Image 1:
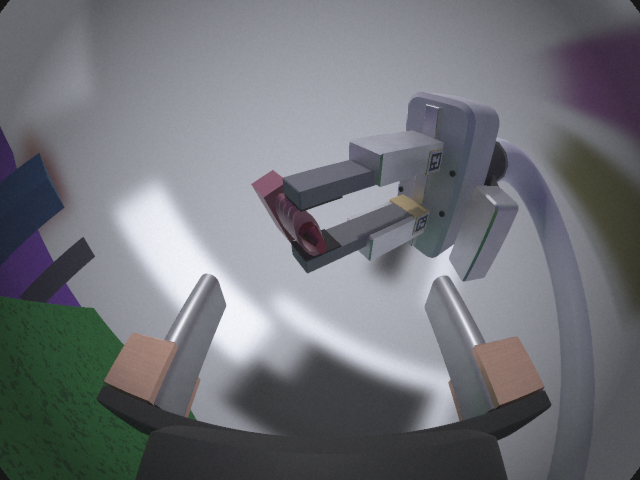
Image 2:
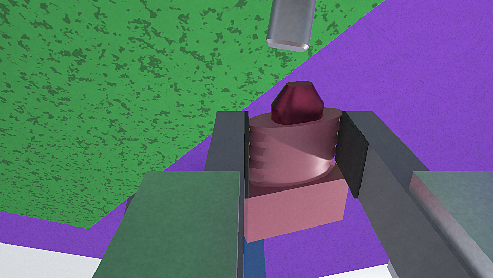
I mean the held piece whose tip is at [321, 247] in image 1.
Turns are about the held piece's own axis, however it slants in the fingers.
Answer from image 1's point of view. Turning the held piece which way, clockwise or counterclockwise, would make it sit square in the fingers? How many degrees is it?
clockwise, 18 deg
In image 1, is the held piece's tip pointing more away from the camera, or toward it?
toward
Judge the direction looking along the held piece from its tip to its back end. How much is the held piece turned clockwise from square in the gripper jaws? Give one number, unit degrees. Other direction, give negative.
-18
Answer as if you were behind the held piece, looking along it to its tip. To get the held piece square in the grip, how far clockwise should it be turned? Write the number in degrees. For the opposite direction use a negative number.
-18
